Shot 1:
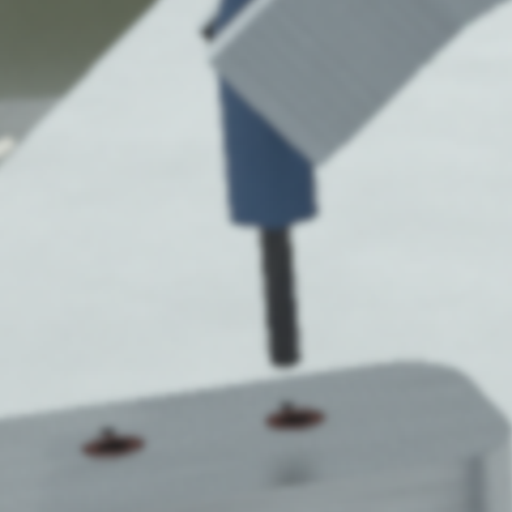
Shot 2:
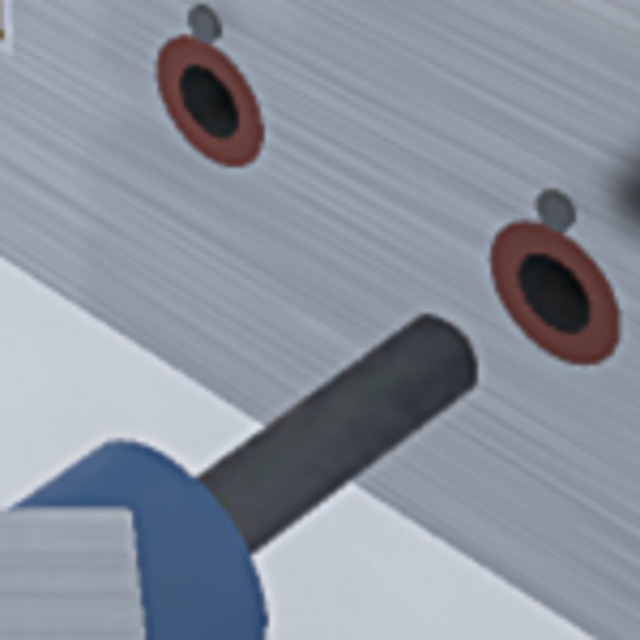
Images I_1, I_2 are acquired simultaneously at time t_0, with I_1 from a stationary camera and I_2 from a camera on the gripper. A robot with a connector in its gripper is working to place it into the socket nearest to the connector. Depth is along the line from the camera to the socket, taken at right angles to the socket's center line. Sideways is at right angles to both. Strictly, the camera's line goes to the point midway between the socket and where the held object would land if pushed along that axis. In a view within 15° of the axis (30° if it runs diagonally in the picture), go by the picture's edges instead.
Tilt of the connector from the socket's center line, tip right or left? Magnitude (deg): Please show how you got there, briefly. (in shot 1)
Tip at [285, 365]
20 mm back along its center line: [272, 199]
If it were straight, that would be at [273, 200]
The difference has a component of 0.4 px left
At about 8.66 px/mm, that's 0.4 / 8.66 = 0.0 mm
Its back end leans asin(0.0 / 20) = 0° that way
Answer: 0°
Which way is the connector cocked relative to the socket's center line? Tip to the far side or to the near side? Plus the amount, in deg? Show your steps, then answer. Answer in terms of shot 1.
If it were straight, the connector would be seen about 71° from end-on
It's seen about 72° from end-on
Its back end leans 72 - 71 = 1° to the far side, so its tip points to the near side
Answer: 1° to the near side
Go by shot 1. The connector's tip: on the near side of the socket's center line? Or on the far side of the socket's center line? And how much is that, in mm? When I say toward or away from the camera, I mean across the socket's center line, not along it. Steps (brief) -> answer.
Shot 1: tip at [285, 365], socket at [295, 419]
Shot 2: tip at [451, 347], socket at [554, 293]
Let g be the gap along the axis, d the offset away from shot 1's camera, and s the offset to the right in shot 1
s ≈ -0.7 mm
In shot 1 it looks 6.4 mm out along the axis: 0.94 g + 0.35 d = 6.4
In shot 2 it looks 5.1 mm out along the axis: 0.78 g - 0.56 d - 0.26 s = 5.1
Solving: g = 6.6 mm, d = 0.5 mm
Answer: 0.5 mm to the far side
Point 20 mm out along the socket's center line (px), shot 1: [283, 256]
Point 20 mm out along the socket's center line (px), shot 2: [258, 519]
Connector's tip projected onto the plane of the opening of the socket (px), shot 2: [544, 277]
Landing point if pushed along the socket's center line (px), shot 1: [289, 418]
